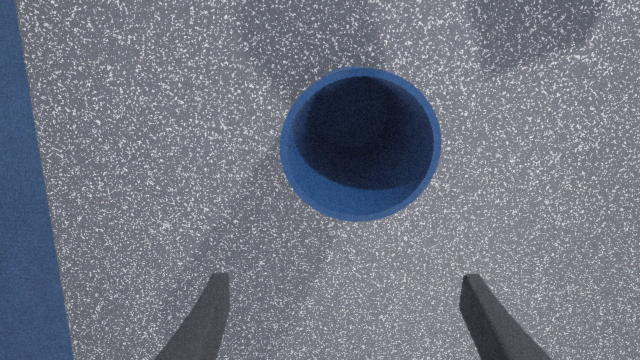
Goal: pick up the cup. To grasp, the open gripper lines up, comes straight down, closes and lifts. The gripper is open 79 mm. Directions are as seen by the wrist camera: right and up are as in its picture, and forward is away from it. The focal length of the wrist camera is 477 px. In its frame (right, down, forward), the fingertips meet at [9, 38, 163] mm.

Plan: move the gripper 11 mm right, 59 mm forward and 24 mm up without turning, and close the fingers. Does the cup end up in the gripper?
No
